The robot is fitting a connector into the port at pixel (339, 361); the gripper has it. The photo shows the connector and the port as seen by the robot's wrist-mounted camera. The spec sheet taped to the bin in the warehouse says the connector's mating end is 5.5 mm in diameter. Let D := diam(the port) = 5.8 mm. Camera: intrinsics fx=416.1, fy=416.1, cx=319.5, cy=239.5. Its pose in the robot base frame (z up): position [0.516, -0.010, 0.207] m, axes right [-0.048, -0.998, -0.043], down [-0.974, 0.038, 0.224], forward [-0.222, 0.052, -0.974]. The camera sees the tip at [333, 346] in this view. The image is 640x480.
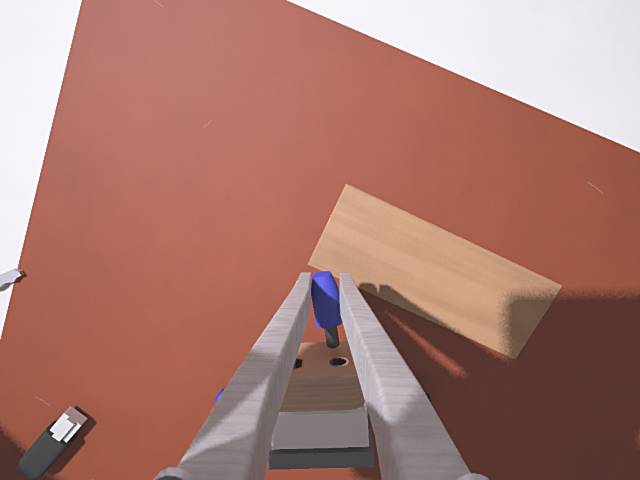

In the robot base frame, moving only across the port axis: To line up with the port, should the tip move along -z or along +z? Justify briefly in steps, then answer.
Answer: Move right ≈ 1.9 mm, along [0.02, -1.00, -0.04]
Move to the far side ≈ -9.7 mm, along [0.00, 0.04, -1.00]
z: 1.9 × -0.04 + -9.7 × -1.0 = 9.6 mm
Answer: +z

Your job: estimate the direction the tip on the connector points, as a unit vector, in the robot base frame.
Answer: [-0.99, -0.10, -0.01]

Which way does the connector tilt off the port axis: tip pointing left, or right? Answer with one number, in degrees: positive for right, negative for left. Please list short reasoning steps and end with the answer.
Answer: Tip at [333, 346]
30 mm back along its center line: [322, 279]
If it were straight, that would be at [328, 278]
The difference has a component of 6.0 px left
At about 2.46 px/mm, that's 6.0 / 2.46 = 2.4 mm
Its back end leans asin(2.4 / 30) = 5° that way, so its tip points right
Answer: +5

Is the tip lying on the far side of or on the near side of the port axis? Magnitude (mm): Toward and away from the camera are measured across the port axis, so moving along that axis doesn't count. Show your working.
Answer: Tip at [333, 346], port at [339, 361]
Gap along the axis ≈ 2.0 mm
Pushed straight in, it lands at [333, 350]
Its miss has a component of 11.7 px to the far side
Scale that way ≈ 1.2 px/mm
Offset = 11.7 / 1.2 = 9.8 mm
Answer: far side, 9.8 mm

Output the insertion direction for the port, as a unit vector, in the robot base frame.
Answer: [-1.00, -0.02, 0.00]

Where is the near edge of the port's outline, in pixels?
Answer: [339, 365]

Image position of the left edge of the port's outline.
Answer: [331, 362]

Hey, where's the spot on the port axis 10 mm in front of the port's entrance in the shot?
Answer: [337, 338]

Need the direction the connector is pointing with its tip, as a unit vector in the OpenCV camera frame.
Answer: [0.15, 0.96, 0.22]

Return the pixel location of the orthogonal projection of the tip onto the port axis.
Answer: [338, 357]
